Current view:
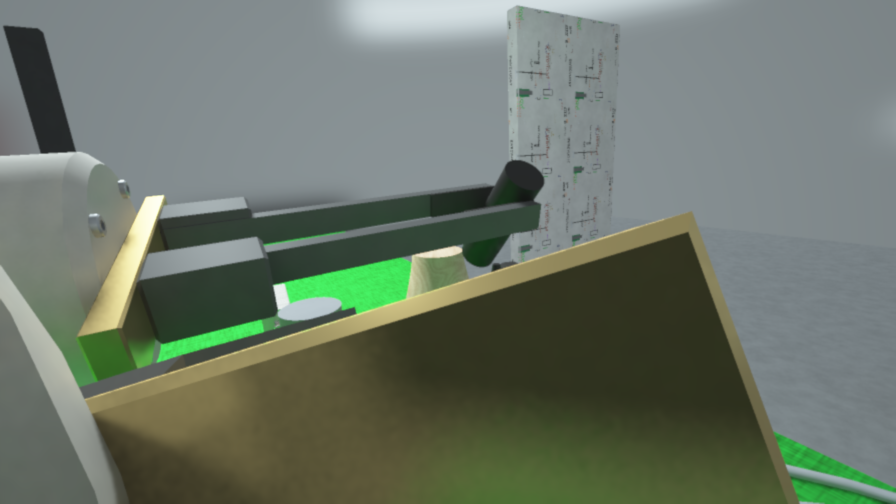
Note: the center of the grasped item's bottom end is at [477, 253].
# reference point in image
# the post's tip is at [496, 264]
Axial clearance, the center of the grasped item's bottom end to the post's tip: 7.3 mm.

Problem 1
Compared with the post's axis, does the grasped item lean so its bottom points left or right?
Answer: Left

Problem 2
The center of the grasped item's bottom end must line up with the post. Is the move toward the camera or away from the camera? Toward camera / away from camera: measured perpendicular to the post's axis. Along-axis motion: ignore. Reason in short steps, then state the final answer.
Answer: Bottom at [477, 253], post at [496, 264]
Gap along the axis ≈ 7.3 mm
Pushed straight on, it lands at [478, 267]
Its miss has a component of 3.3 px toward the camera
Scale that way ≈ 0.55 px/mm
Offset = 3.3 / 0.55 = 6.0 mm
Final answer: Away

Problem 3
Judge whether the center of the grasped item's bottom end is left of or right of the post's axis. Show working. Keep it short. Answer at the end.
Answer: Bottom at [477, 253], post at [496, 264]
Gap along the axis ≈ 7.3 mm
Pushed straight on, it lands at [478, 267]
Its miss has a component of 18.3 px left
Scale that way ≈ 2.0 px/mm
Offset = 18.3 / 2.0 = 9.2 mm
Final answer: Left

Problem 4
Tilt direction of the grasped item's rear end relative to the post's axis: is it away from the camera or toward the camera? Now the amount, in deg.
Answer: Toward, 38°

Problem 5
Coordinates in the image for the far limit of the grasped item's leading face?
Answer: [481, 242]

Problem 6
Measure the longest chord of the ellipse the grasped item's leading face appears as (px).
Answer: 34 px

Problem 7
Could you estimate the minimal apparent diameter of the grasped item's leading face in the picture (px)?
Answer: 25 px

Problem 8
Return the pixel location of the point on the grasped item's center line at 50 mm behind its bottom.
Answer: [521, 179]

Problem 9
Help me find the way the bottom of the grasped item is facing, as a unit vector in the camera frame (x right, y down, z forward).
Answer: [-0.29, 0.58, 0.76]

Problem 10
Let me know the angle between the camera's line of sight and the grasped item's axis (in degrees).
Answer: 42°

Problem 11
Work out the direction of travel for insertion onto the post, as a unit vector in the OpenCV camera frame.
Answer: [0.05, 0.97, 0.24]

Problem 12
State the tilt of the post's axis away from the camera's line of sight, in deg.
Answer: 74°

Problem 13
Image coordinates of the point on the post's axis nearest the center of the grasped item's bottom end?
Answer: [496, 250]

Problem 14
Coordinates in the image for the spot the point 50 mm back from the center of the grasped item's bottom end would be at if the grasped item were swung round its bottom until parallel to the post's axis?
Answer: [473, 148]
